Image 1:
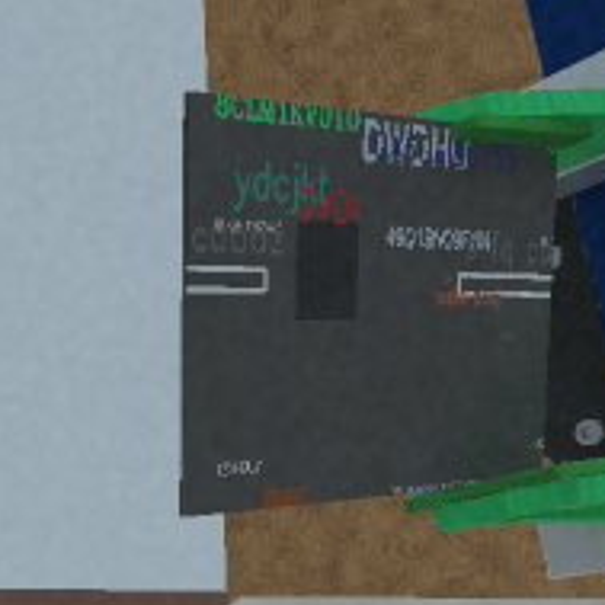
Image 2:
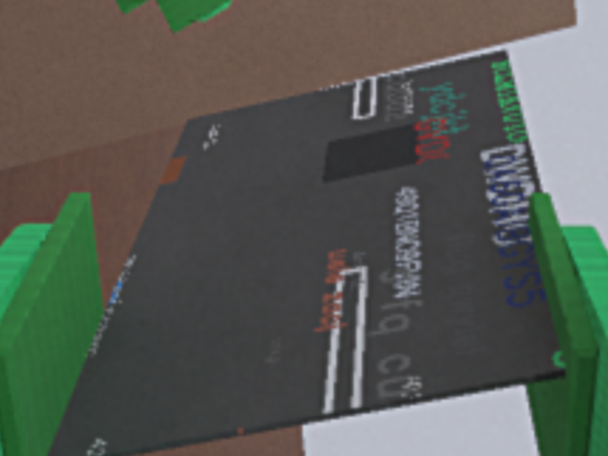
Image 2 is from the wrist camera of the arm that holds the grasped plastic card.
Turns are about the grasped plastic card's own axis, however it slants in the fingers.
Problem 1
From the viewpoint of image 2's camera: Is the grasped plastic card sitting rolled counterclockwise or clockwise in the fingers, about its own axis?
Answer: Counterclockwise
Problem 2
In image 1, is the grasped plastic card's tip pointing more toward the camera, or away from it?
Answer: Toward
